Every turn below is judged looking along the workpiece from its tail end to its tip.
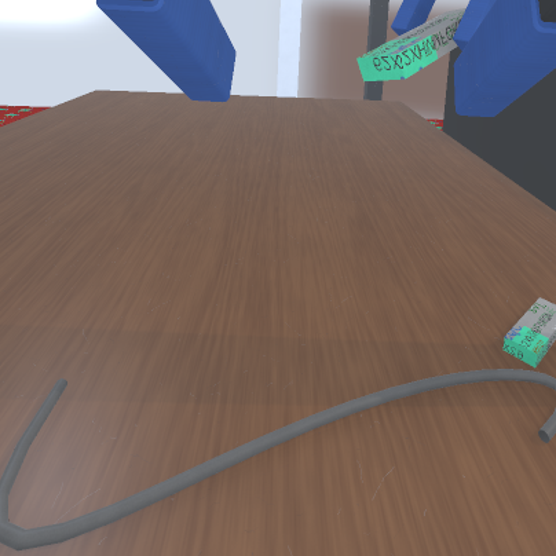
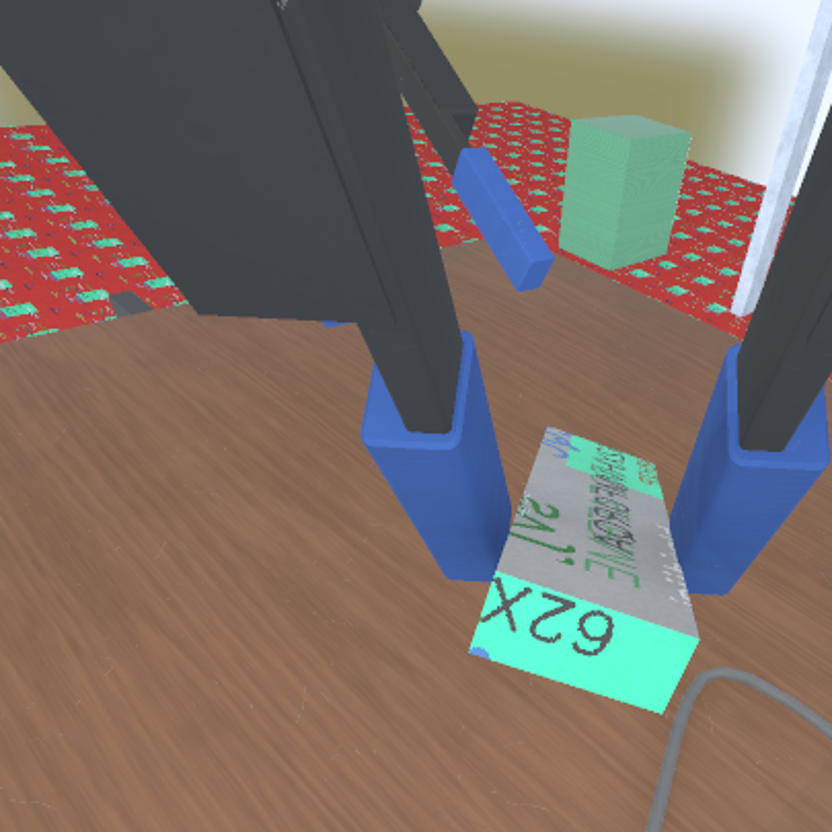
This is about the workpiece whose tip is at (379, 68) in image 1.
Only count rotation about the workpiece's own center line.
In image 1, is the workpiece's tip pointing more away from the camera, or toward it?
toward
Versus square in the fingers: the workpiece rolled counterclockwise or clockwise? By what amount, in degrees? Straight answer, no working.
clockwise, 17 degrees
